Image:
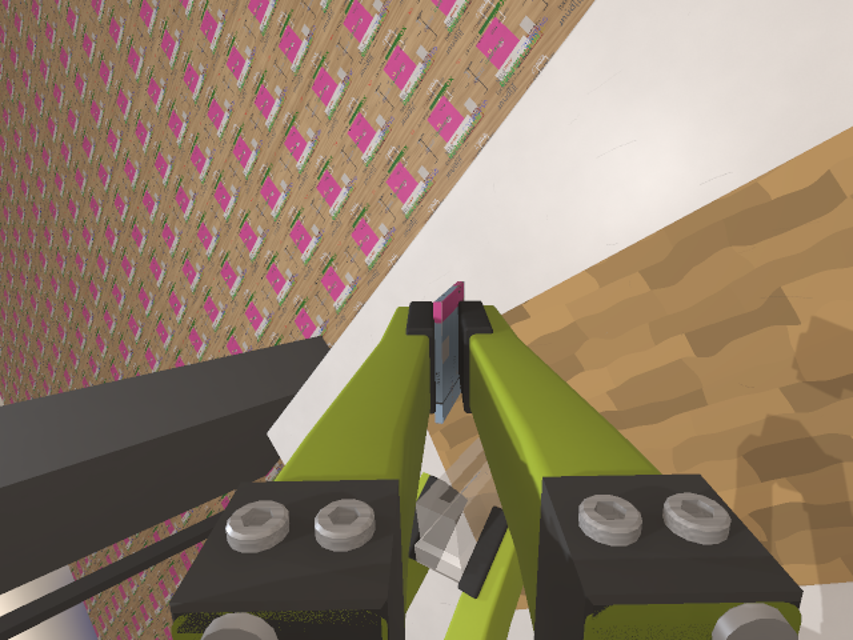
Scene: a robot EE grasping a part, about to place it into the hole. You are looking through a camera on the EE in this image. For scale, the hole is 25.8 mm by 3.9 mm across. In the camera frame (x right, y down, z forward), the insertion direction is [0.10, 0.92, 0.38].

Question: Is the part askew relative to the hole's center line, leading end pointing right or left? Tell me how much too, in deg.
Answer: 5 degrees left

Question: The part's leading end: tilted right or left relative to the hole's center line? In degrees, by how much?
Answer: 5 degrees left

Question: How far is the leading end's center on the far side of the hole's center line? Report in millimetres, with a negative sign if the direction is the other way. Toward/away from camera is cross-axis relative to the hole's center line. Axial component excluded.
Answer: -5.0

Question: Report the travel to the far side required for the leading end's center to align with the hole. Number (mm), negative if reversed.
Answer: 5.0

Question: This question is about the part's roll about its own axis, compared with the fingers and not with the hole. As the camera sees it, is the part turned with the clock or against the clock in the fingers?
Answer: with

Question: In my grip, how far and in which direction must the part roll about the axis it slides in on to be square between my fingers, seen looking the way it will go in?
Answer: 17° counterclockwise

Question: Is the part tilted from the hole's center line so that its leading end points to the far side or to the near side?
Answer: near side

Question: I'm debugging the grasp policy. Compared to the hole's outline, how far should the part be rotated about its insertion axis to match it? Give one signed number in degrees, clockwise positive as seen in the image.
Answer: 19°

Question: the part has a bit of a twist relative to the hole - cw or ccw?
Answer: ccw

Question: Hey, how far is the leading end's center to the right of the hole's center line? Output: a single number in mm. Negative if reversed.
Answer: -2.9
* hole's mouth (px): (467, 474)
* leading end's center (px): (450, 403)
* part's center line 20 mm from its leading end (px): (450, 334)
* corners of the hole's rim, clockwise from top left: (483, 449), (493, 453), (449, 503), (438, 498)
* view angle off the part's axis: 64 degrees
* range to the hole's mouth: 16.4 cm
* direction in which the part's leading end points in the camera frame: [0.02, 0.96, 0.29]
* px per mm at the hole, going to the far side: 2.2
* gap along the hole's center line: 28.7 mm
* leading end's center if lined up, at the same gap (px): (460, 393)
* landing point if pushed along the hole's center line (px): (459, 486)
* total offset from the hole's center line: 5.8 mm
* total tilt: 8 degrees
